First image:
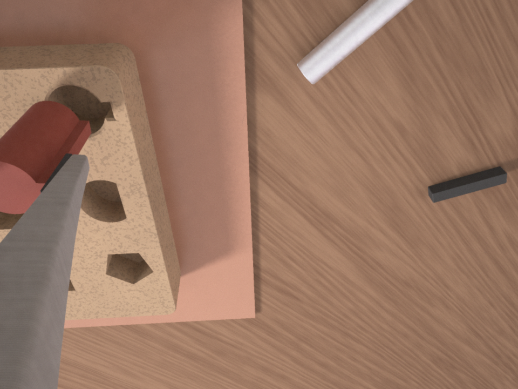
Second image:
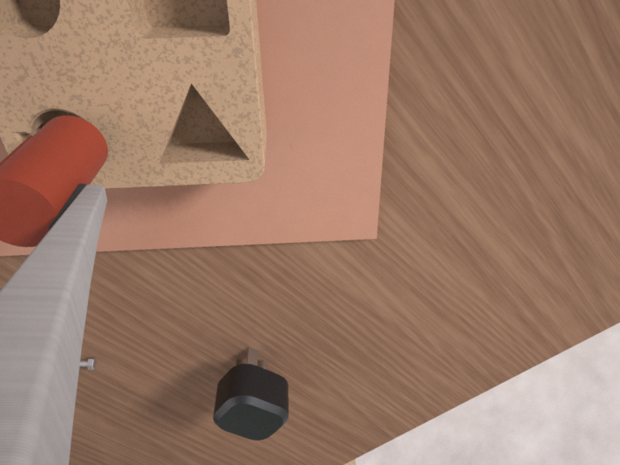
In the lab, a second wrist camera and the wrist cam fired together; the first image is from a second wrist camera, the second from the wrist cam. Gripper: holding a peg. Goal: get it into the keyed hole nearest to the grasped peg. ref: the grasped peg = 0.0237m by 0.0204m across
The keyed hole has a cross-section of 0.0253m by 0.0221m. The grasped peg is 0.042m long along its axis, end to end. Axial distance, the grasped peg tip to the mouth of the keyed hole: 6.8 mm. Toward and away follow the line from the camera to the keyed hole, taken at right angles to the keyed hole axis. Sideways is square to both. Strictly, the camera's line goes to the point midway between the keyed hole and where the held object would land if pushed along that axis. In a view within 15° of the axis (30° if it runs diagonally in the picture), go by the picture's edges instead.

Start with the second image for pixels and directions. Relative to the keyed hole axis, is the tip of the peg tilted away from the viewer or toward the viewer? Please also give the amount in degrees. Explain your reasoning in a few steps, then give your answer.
If it were straight, the peg would be seen about 33° from end-on
It's seen about 33° from end-on
Its back end leans 33 - 33 = 0°
=> 0 deg
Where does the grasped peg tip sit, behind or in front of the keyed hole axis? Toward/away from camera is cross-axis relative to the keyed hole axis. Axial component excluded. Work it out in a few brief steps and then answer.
The second image: tip at [75, 145], keyed hole at [64, 142]
The first image: tip at [54, 125], keyed hole at [75, 112]
Let g be the gap along the axis, d the offset away from the second image's camera, and s the offset to the right in the second image
s ≈ 2.9 mm
In the second image it looks -1.4 mm out along the axis: 0.55 g + 0.83 d - 0.01 s = -1.4
In the first image it looks 8.7 mm out along the axis: 0.55 g - 0.83 d - 0.07 s = 8.7
Solving: g = 6.8 mm, d = -6.2 mm
=> in front
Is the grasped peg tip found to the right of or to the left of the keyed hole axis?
right
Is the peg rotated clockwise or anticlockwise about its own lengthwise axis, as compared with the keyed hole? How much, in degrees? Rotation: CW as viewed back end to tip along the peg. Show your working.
Across its tip, its midline runs from [37, 143] to [112, 147]
Matched to the keyed hole, that would run from [38, 146] to [111, 143]
So it's rolled about 6° clockwise
=> clockwise, 6 deg
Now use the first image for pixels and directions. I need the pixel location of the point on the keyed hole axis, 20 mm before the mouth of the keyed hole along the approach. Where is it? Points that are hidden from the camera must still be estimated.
[58, 136]
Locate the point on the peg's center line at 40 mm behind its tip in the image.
[7, 185]
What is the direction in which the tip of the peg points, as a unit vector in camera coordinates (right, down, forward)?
[-0.05, -0.61, 0.79]
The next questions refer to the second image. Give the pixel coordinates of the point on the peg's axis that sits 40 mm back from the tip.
[18, 211]
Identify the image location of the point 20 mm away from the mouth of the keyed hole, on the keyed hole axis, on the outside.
[39, 169]
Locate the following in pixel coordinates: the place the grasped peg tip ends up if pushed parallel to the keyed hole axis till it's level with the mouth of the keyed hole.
[82, 137]
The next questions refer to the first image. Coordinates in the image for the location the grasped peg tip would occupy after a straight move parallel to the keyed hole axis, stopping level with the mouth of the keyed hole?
[60, 117]
